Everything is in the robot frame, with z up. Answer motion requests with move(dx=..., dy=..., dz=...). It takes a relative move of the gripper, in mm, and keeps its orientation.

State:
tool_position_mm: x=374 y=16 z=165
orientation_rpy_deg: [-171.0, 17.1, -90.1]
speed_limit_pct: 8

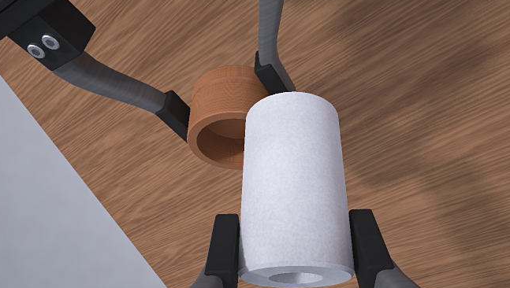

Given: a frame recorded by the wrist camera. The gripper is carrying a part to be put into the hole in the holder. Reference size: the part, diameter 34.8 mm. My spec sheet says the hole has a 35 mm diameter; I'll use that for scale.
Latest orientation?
[-171.0, 17.1, -90.1]

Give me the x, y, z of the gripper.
x=374 y=16 z=165
